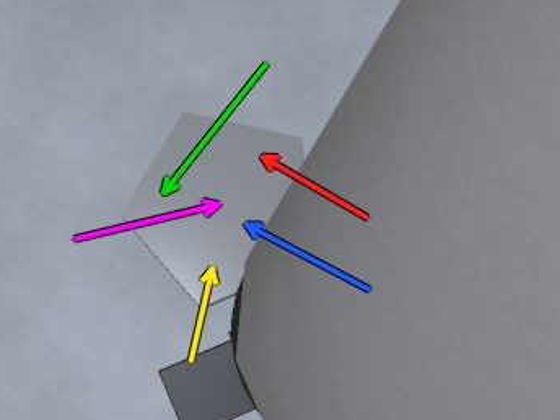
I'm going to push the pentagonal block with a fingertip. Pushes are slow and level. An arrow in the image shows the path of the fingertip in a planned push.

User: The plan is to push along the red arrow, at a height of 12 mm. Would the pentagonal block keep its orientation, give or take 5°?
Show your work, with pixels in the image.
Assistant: The push goes from [366, 217] to [262, 156].
In the image, it goes mostly left.
The center of mass is at [223, 209].
The push's line passes above the center of mass.
Pushing left, above the center of mass, turns it counterclockwise.
Answer: No
